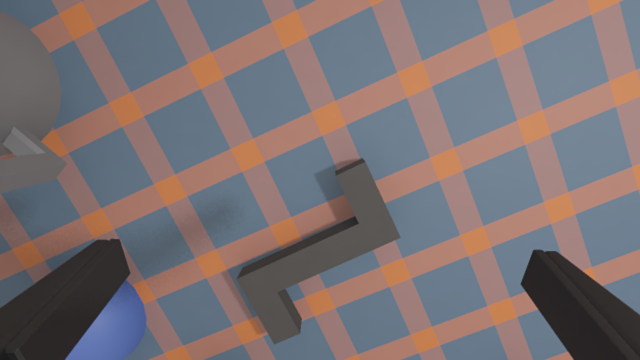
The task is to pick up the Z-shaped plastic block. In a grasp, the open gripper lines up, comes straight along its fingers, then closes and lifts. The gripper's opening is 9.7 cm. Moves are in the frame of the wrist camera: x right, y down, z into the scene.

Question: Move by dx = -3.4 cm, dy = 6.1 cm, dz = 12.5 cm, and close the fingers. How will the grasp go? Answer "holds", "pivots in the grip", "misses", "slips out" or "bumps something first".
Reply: holds

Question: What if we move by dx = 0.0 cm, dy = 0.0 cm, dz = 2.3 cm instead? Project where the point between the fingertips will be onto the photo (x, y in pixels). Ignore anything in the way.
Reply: (323, 242)

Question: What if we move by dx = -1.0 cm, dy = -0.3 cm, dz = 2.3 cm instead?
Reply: (291, 232)
